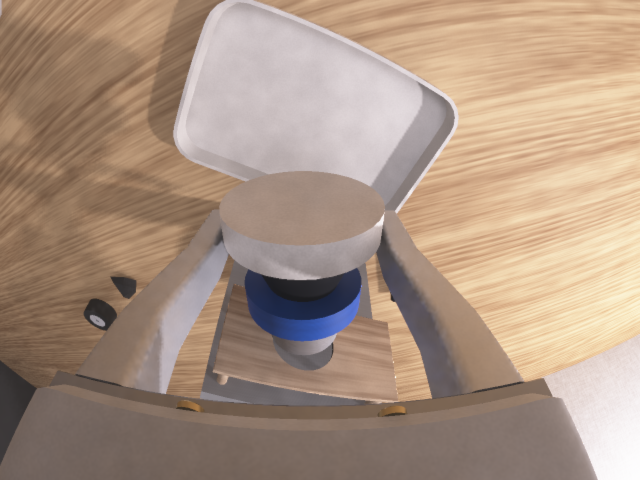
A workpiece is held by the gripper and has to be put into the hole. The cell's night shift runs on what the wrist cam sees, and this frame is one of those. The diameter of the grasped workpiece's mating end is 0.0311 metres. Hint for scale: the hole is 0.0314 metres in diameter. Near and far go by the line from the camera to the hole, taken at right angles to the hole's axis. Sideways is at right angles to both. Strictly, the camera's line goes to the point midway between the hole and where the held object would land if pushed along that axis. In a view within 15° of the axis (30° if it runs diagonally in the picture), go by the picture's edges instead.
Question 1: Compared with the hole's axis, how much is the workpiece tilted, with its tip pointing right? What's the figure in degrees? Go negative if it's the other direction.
+22

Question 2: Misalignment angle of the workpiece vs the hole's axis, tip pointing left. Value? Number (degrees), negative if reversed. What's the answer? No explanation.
-22

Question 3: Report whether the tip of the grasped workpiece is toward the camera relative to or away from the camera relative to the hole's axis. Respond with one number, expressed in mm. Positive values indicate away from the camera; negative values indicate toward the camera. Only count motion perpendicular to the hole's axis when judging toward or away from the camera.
+0.8

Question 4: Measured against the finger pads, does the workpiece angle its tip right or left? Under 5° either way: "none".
none

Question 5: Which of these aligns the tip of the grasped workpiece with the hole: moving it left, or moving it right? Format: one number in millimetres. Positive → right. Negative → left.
+2.9

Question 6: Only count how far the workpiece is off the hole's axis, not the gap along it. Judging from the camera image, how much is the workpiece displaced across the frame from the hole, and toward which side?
2.9 mm toward the left

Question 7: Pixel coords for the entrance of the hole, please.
(303, 341)

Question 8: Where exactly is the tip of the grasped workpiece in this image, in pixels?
(304, 330)

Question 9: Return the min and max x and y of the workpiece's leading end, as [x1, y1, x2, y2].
[272, 309, 335, 355]

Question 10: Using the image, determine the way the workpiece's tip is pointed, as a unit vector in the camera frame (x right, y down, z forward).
[-0.01, 0.85, 0.52]

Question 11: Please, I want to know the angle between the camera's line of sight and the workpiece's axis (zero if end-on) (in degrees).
41

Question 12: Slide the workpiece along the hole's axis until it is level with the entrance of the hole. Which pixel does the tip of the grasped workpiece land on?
(299, 337)

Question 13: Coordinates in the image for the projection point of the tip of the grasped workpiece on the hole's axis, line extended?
(308, 335)
